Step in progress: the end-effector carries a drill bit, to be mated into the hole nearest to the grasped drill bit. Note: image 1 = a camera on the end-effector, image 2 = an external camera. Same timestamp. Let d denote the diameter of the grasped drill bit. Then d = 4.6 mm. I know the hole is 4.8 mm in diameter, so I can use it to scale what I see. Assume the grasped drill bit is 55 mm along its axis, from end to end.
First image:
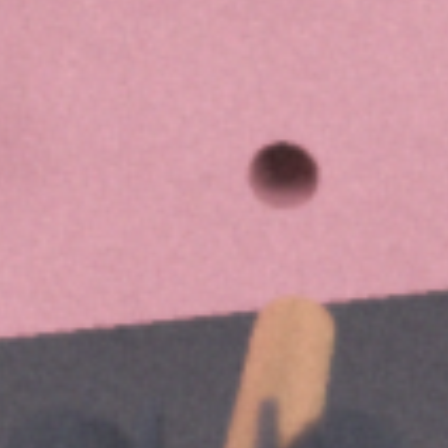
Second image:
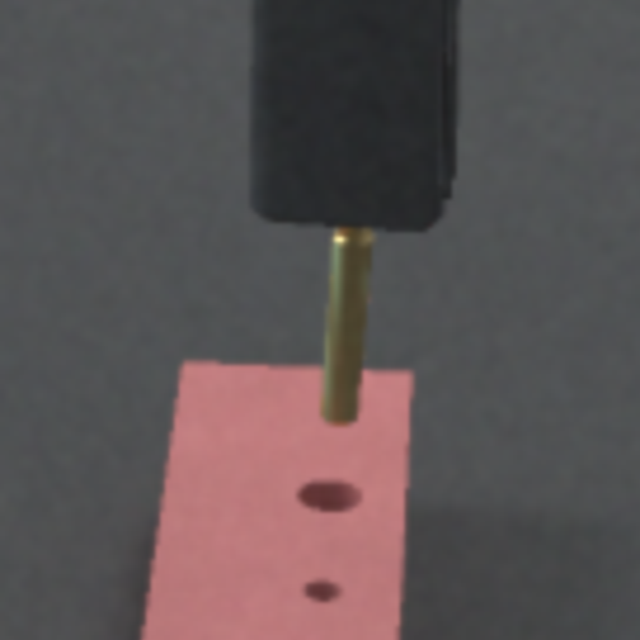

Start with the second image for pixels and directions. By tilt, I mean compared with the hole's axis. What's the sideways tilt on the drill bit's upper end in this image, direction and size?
Right, 2°

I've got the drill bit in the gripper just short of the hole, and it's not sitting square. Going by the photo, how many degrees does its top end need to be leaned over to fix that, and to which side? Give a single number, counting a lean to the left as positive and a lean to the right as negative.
2°

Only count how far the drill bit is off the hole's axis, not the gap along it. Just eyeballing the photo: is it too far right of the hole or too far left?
It's too far right.

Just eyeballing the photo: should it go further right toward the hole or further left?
It should go further left.

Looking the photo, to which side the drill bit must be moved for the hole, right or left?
Left

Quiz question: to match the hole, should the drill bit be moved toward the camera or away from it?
Toward it

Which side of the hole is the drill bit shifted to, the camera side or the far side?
The far side, 1.8 mm.

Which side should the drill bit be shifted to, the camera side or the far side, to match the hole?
The camera side, 1.8 mm.

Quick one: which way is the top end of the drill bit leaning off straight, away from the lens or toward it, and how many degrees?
Toward the lens, 3°

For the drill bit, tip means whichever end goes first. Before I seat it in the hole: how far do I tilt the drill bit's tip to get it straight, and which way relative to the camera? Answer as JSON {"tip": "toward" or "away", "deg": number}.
{"tip": "toward", "deg": 3}
